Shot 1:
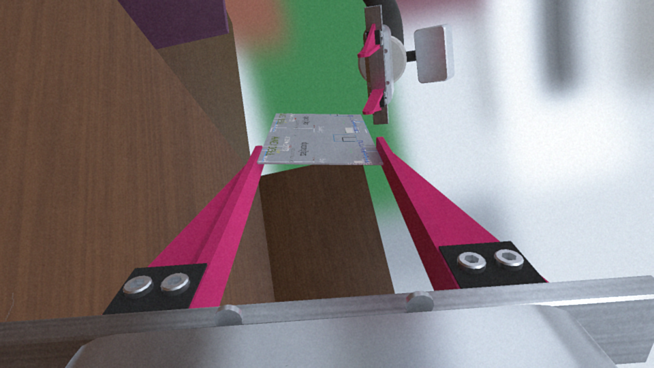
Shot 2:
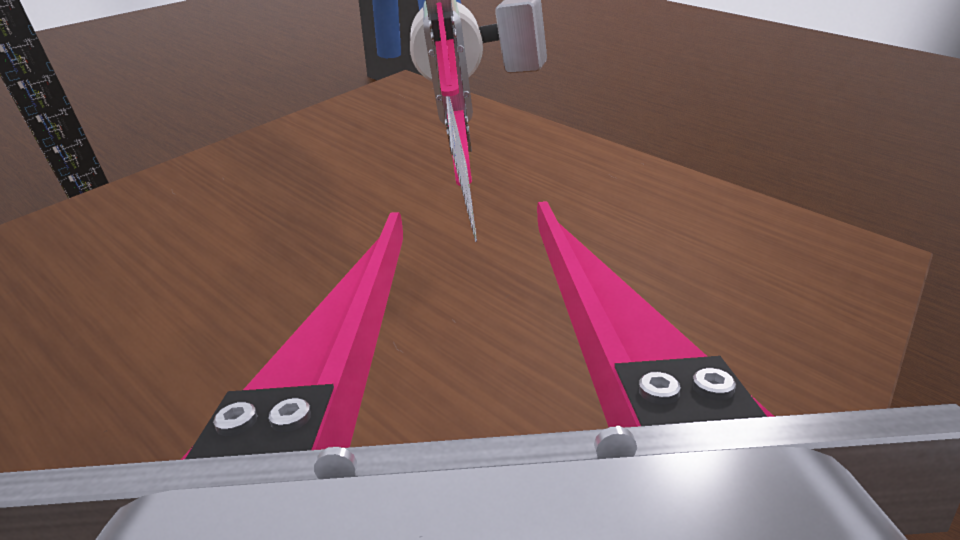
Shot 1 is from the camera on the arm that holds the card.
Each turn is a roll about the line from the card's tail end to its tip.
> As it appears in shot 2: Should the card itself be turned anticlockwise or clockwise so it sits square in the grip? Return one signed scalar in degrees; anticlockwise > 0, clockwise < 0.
-5.0
